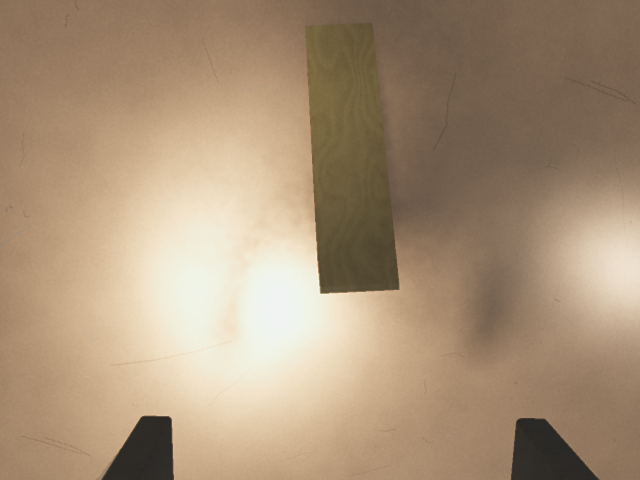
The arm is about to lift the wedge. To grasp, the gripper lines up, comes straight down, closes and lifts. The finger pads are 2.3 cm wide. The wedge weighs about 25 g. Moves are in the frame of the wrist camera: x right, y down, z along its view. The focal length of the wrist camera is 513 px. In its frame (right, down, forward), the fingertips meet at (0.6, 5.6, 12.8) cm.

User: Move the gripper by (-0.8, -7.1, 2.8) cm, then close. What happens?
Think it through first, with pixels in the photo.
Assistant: Open fingertips: (174, 188) and (451, 193)
Their height above the table: 2.5 cm
Way in: clear.
The fingers overlap it by 1.2 cm from their tips.
Width at the pads: 2.1 cm
Once gripped, the pads press on it head-on.
Weight: about 25 g
Center of mass: (347, 183), 0.3 cm horizontally from the middle of where it's gripped
The pads can hold that.
Answer: It's held firmly, and lifts cleanly.

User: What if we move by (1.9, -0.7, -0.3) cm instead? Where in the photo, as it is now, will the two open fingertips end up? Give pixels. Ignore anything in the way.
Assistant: (248, 439) and (593, 441)
